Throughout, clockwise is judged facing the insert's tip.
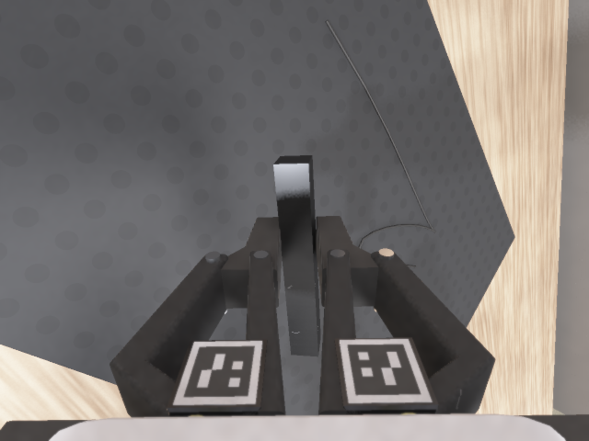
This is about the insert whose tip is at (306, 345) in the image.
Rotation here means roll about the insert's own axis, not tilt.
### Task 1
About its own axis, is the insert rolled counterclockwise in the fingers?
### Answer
Yes
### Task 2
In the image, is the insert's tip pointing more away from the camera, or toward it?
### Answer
Away
